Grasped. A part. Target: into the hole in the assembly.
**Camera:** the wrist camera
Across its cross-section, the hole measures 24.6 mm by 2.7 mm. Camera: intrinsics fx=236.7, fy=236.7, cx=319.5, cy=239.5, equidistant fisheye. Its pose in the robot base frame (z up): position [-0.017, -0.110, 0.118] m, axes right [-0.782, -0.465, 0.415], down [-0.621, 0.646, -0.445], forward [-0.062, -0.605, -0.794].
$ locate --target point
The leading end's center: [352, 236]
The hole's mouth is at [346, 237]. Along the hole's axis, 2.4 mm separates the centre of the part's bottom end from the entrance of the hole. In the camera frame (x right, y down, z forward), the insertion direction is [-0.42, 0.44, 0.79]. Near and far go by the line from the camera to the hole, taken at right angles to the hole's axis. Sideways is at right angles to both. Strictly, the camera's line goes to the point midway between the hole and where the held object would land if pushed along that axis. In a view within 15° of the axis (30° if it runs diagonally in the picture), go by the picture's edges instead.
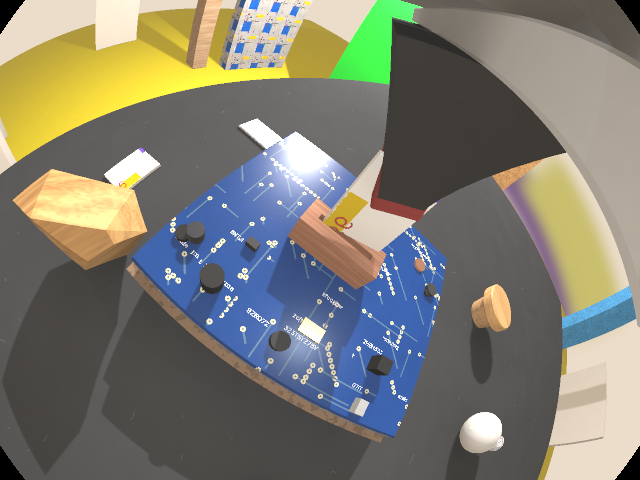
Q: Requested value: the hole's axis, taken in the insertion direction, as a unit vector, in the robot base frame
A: [0.00, 0.00, -1.00]
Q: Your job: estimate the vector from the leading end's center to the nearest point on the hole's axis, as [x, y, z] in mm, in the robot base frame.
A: [1.1, 0.0, 0.0]
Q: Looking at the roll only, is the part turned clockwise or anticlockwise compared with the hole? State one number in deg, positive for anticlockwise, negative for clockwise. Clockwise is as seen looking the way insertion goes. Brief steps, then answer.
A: Across its leading end, its midline runs from [323, 221] to [378, 250]
Matched to the hole, that would run from [325, 215] to [377, 256]
So it's rolled about 16° anticlockwise
=> +16
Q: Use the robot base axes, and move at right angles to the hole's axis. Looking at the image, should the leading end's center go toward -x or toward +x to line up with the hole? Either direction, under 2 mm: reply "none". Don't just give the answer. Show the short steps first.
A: Move toward the bottom of the picture ≈ -1.1 mm, along [-0.98, 0.22, 0.00]
Move away from the viewer ≈ -0.2 mm, along [-0.22, -0.98, 0.00]
x: -1.1 × -0.98 + -0.2 × -0.22 = 1.1 mm
=> none
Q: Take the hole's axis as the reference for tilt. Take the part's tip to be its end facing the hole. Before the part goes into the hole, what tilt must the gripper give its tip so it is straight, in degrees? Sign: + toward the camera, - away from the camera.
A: -8°
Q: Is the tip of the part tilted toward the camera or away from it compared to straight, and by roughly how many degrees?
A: Toward the camera, 8°
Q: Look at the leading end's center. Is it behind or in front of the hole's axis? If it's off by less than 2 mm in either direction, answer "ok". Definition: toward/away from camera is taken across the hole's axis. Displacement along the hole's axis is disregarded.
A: ok
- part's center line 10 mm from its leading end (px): [368, 219]
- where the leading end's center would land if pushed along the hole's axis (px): [348, 239]
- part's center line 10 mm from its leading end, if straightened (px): [367, 222]
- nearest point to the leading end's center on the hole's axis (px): [349, 234]
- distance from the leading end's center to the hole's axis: 1.1 mm
